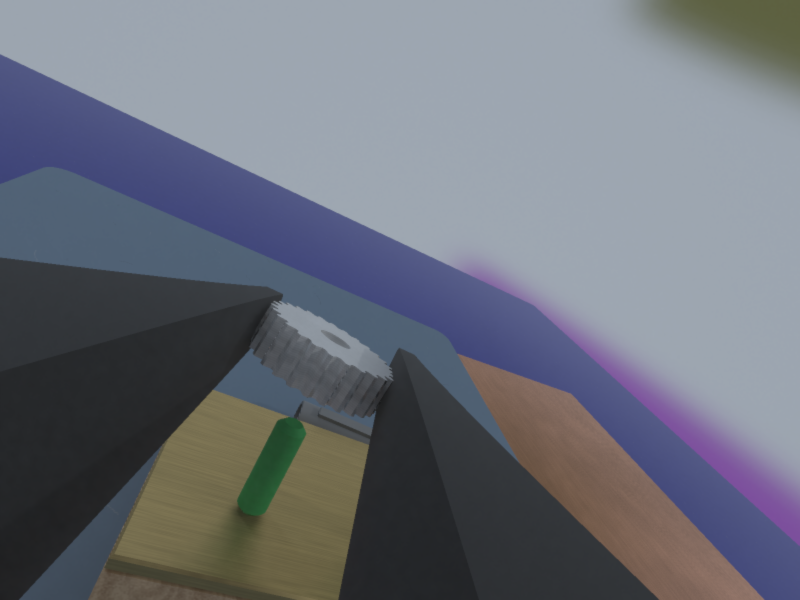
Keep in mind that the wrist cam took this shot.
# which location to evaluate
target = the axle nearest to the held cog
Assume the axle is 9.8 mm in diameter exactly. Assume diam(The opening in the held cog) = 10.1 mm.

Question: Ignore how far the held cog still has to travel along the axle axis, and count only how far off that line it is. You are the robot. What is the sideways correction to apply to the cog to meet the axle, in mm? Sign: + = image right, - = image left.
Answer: +1.5 mm

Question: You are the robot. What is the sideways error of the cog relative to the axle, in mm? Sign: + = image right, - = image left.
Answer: -1.5 mm

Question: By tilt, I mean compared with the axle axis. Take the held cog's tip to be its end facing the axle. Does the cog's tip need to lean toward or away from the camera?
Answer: It needs to lean away from the camera.

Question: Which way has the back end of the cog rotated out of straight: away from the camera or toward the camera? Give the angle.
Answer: Away from the camera, 5°

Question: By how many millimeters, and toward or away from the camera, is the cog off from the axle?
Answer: 3.7 mm toward the camera.

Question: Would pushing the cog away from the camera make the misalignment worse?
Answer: No

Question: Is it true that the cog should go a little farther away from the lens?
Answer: Yes

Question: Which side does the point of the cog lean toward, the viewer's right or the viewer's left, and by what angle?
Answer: The viewer's left, 5°

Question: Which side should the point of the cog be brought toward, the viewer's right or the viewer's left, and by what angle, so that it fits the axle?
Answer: The viewer's right, 5°

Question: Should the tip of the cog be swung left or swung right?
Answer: It should be swung right.
